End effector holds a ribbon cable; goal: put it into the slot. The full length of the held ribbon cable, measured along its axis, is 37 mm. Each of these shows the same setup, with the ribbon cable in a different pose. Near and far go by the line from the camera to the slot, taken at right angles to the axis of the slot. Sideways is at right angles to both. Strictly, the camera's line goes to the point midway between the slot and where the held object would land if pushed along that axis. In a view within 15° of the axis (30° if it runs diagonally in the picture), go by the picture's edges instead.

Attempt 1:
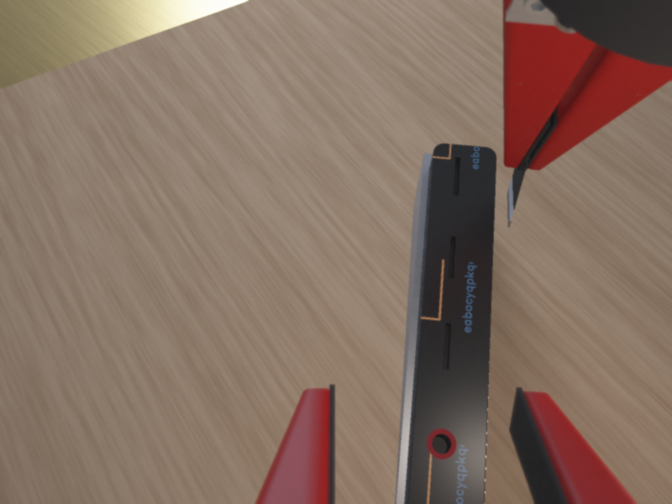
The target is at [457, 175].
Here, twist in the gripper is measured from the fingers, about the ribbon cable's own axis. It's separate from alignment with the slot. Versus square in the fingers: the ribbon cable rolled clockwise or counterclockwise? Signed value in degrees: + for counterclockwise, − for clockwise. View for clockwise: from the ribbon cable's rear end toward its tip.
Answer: -1

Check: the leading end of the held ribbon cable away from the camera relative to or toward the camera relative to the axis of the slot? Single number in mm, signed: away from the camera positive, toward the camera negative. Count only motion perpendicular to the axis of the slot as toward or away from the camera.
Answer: -6

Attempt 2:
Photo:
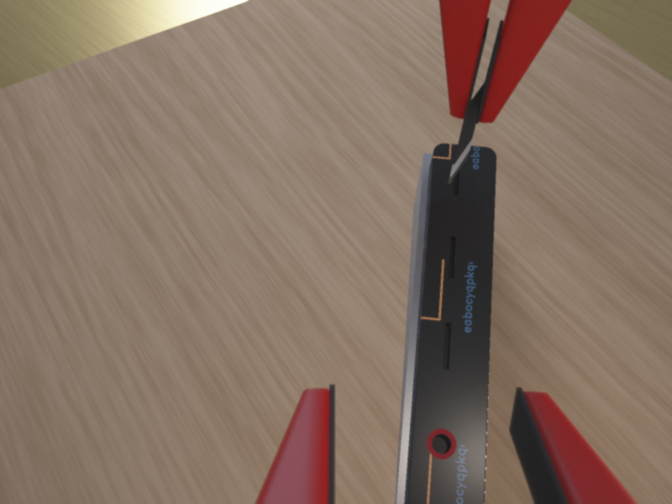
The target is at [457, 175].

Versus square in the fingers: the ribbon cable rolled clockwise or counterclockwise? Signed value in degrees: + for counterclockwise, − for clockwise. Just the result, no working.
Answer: -18
